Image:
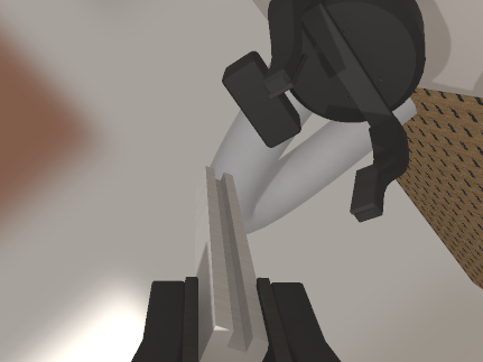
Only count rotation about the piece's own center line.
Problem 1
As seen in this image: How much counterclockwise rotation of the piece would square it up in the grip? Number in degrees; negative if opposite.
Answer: +19
